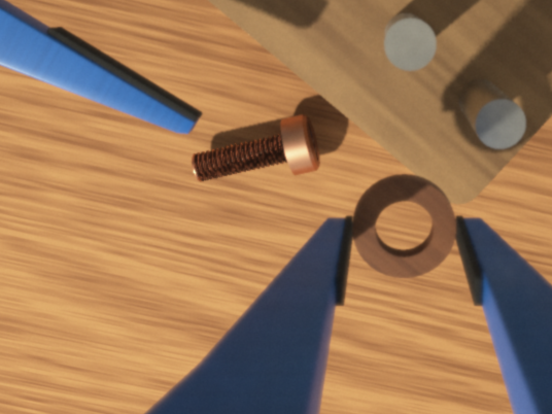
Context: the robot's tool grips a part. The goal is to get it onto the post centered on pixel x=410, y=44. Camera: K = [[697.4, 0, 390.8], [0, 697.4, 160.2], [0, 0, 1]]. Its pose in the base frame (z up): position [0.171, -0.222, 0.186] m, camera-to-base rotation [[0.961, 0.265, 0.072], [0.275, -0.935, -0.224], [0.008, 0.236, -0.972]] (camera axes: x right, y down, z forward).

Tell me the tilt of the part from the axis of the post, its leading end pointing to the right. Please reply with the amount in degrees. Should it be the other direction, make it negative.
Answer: -1.0

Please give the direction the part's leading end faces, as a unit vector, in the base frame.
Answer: [-0.02, -0.01, -1.00]

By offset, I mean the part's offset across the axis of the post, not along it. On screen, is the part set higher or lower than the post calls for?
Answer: lower

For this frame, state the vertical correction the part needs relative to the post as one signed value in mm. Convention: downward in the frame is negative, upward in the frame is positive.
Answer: +34.4 mm

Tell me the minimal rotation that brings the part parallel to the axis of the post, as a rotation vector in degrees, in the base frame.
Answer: [0, -1, 0]

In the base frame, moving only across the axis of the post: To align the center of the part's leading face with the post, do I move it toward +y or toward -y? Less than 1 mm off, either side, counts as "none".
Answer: +y
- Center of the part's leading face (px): x=403, y=222
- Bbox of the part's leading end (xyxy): [353, 173, 453, 269]
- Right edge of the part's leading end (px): x=453, y=222
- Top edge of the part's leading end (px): x=403, y=173
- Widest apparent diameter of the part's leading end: 101 px
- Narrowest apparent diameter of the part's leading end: 95 px
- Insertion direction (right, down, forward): [-0.01, -0.24, 0.97]
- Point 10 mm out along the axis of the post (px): x=412, y=49

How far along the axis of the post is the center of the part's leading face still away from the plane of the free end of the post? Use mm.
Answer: Hard to tell when looking along the axis: roughly 0 to 12 mm. A look from the side would settle it.
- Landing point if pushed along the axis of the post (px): x=403, y=220
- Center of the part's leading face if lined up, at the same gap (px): x=410, y=45
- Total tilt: 1.0°
